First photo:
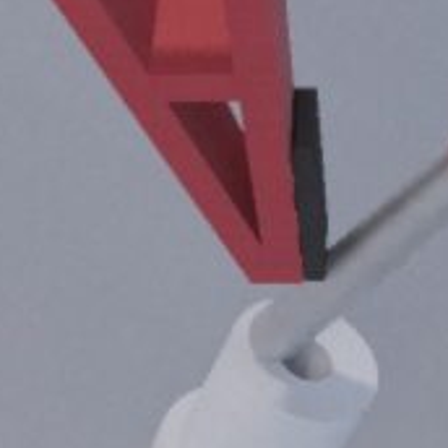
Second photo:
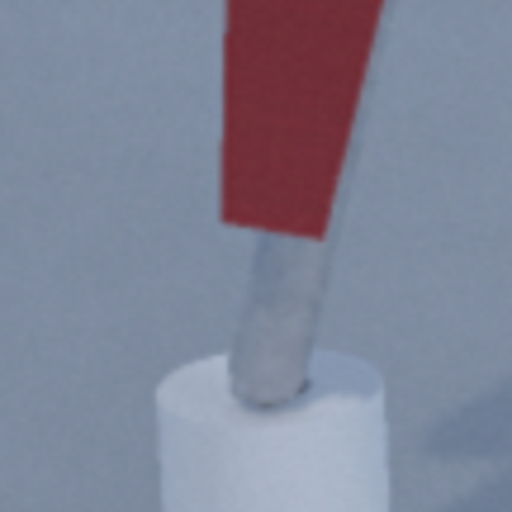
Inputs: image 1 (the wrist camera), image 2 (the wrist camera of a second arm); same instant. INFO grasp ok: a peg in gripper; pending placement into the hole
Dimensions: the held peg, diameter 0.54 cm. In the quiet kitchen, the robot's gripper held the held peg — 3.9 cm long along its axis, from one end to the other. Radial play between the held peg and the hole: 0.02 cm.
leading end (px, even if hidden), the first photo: (263, 344)
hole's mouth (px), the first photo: (305, 358)
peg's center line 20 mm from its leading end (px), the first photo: (363, 258)
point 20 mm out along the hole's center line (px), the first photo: (384, 221)
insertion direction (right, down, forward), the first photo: [-0.41, 0.69, 0.60]
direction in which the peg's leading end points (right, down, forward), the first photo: [-0.52, 0.45, 0.73]
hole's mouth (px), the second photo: (269, 385)
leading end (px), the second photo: (258, 403)
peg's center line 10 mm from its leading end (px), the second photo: (292, 260)
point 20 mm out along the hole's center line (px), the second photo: (254, 102)
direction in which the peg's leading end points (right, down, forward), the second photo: [-0.23, 0.97, 0.03]
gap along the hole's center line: 0 mm
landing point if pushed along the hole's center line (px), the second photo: (258, 409)
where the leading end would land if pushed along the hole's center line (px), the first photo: (262, 346)
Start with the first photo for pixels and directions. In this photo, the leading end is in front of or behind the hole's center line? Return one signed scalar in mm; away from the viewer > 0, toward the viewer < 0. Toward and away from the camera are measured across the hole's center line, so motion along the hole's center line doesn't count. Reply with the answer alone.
-2
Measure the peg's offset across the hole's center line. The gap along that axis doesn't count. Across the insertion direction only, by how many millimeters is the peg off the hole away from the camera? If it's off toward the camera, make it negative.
-2 mm
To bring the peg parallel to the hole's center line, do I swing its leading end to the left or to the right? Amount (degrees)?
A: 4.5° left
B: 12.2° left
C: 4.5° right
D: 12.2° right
D
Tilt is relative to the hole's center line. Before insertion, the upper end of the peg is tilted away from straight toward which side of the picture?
Right
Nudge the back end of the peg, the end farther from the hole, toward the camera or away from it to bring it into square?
Away from it
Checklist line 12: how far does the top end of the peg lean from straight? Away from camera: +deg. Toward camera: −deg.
-12.0°
